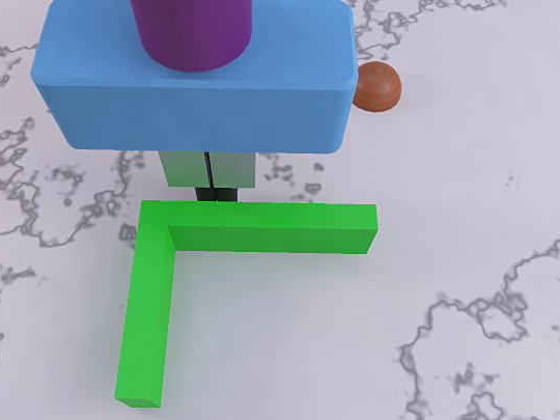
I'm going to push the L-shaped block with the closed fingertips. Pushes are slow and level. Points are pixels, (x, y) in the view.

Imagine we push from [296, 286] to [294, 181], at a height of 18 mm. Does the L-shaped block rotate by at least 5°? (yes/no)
yes
